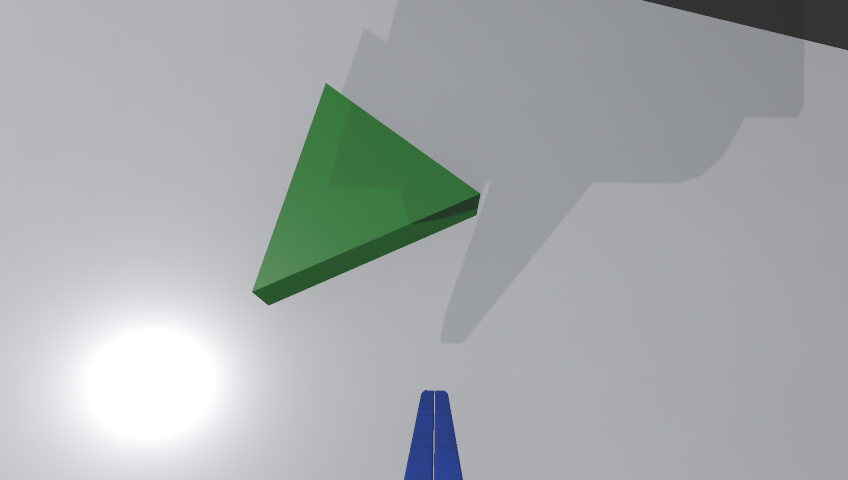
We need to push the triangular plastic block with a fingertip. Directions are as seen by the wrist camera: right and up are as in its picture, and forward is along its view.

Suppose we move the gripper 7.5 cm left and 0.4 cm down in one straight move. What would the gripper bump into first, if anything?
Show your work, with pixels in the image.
Path of the gripper's tip: [434, 395] to [153, 411]
Height above the table: 0.9 cm to 0.9 cm
Nothing is in the way.
Answer: Nothing

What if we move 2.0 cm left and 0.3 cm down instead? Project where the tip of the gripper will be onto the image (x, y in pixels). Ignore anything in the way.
[360, 405]

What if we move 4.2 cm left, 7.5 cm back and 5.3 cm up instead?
[128, 150]

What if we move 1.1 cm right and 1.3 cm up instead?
[477, 348]
